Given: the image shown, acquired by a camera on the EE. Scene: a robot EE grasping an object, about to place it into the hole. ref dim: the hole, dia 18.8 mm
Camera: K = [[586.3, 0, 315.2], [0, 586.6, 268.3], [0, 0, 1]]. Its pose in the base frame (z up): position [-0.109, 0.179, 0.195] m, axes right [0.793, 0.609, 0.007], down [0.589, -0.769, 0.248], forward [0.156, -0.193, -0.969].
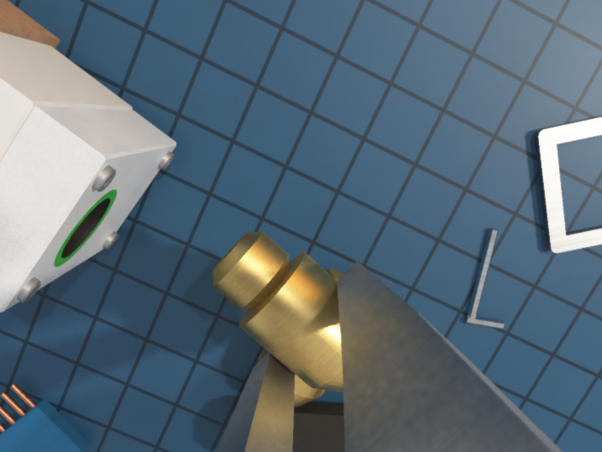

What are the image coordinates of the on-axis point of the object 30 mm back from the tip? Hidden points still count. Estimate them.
(318, 329)

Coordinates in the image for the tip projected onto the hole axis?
(191, 302)

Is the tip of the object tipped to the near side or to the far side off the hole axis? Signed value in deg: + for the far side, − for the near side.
-1

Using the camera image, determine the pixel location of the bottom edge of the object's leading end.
(212, 270)

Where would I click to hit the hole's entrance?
(86, 228)

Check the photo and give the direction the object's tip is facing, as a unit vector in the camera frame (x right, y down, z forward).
[-0.73, -0.66, -0.17]

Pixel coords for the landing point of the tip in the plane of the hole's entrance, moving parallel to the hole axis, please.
(121, 172)

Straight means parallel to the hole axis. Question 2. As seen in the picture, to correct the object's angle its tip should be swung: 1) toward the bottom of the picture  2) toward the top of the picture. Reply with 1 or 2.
1

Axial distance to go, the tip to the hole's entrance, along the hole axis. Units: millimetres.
31.8 mm

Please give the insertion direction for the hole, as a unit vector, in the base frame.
[-1.00, 0.00, 0.00]

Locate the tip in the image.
(229, 251)

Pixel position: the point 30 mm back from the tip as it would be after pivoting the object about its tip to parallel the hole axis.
(325, 321)

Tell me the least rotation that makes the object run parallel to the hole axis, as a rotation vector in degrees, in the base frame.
[0, 1, 5]

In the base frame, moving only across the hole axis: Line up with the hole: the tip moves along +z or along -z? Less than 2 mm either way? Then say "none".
-z

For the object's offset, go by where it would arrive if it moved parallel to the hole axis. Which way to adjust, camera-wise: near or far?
Far.

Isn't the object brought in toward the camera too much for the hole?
Yes

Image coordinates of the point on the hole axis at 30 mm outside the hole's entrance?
(185, 298)
